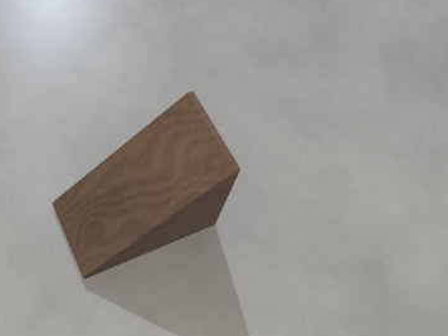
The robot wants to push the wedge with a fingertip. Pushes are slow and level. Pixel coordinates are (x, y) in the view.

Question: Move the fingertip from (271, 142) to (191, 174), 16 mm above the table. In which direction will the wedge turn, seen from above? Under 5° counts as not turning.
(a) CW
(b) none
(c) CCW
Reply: b
